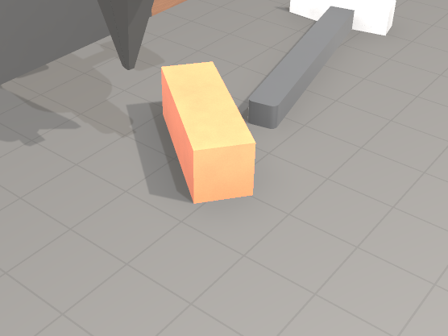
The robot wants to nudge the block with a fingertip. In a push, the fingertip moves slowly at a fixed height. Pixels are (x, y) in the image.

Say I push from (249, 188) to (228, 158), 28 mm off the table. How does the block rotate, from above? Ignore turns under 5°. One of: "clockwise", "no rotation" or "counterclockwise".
no rotation
